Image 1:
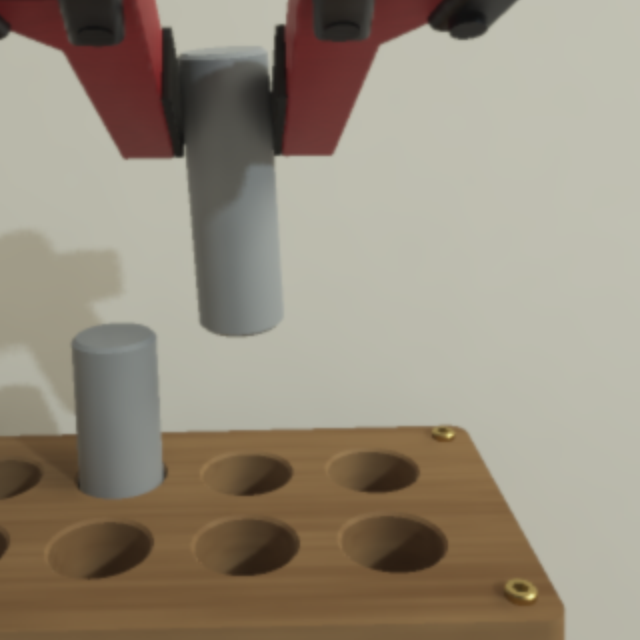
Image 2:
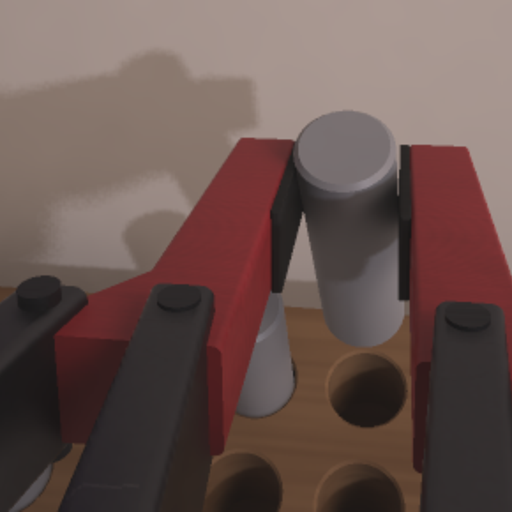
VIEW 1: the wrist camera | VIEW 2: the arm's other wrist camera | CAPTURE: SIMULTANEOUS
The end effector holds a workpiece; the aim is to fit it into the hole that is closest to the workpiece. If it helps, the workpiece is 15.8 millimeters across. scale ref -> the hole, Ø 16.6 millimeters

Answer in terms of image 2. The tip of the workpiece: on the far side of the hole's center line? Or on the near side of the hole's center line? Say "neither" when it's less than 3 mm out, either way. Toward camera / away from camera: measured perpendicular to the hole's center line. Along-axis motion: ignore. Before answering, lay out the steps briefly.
Image 2: leading end at [363, 309], hole at [365, 387]
Image 1: leading end at [242, 321], hole at [246, 472]
Let g be the gap along the axis, d the offset away from image 2's camera, and s the offset to the right in image 2
s ≈ 0.1 mm
In image 2 it looks 13.8 mm out along the axis: 0.47 g + 0.88 d = 13.8
In image 1 it looks 26.3 mm out along the axis: 0.89 g + 0.46 d + 0.03 s = 26.3
Solving: g = 29.6 mm, d = -0.1 mm
Answer: neither

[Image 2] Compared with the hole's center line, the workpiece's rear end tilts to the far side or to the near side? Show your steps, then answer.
Leading end at [363, 309]
50 mm back along its center line: [344, 147]
If it were straight, that would be at [357, 127]
The difference has a component of 18.3 px to the near side
At about 4.71 px/mm, that's 18.3 / 4.71 = 3.9 mm
Its rear end leans asin(3.9 / 50) = 4° that way, so its leading end points to the far side
Answer: near side
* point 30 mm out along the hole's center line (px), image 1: [241, 319]
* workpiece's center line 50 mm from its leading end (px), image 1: [222, 51]
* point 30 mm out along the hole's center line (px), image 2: [363, 308]
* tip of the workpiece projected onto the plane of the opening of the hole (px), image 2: [366, 387]
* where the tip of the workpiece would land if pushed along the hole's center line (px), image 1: [246, 472]
